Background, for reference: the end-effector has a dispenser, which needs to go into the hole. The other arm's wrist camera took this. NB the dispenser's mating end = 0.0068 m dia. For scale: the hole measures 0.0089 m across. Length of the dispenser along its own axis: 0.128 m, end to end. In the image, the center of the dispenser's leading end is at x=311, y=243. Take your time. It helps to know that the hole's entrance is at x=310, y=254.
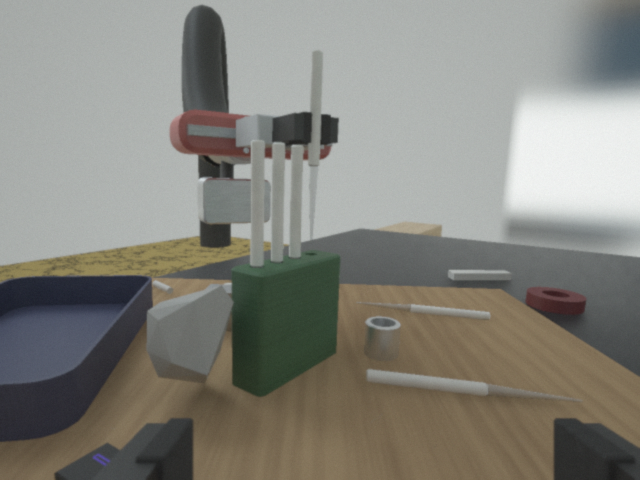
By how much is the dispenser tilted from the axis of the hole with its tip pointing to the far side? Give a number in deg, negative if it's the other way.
-0.1
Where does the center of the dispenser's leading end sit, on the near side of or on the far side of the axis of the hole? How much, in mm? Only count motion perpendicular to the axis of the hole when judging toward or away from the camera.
Can't tell exactly from this view: somewhere between 13 mm to the near side and 3 mm to the far side. A closer look or another angle would help.
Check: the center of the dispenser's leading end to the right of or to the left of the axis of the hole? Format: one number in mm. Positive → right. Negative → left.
0
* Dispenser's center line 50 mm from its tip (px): x=313, y=171
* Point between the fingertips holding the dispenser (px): x=317, y=128
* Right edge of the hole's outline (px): x=316, y=254
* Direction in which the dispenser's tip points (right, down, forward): [-0.04, 0.98, 0.17]
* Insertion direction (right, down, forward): [-0.03, 0.98, 0.17]
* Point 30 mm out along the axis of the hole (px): x=312, y=212
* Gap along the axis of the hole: 8 mm
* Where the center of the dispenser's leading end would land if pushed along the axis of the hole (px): x=310, y=254
